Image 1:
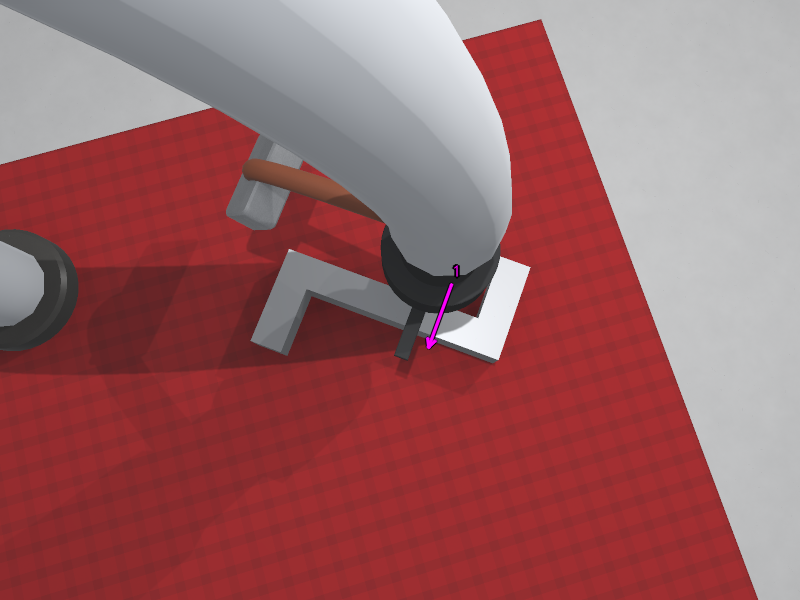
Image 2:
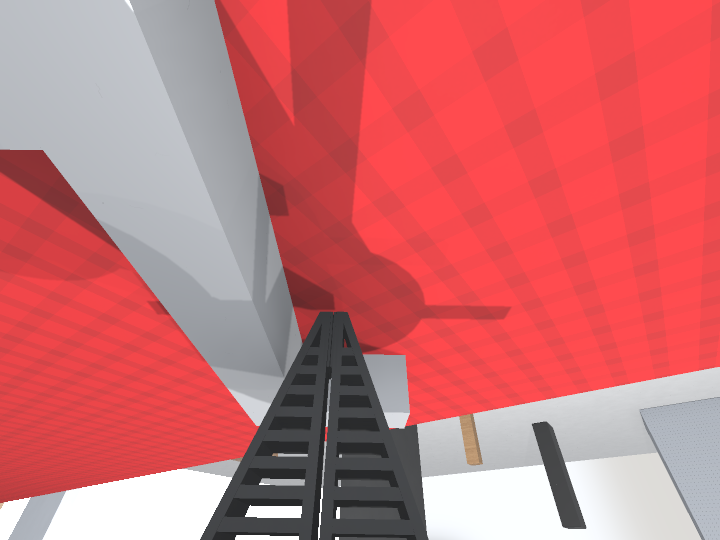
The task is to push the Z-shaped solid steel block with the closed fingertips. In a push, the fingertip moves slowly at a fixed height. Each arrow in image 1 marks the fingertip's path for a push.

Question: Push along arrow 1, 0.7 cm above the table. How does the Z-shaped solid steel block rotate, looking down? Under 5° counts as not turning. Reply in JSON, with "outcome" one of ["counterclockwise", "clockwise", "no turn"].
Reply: {"outcome": "clockwise"}
